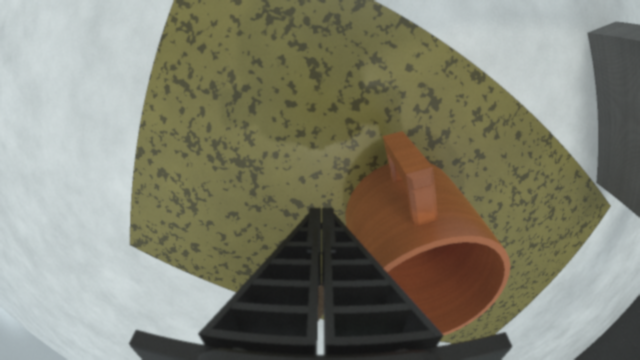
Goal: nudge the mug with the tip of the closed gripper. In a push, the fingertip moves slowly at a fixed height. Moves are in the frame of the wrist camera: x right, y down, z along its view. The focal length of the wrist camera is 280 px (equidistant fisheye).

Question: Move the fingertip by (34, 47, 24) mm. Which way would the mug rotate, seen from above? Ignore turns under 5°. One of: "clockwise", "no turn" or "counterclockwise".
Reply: counterclockwise

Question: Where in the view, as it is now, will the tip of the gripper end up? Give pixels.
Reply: (381, 298)

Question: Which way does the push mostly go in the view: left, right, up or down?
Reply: down
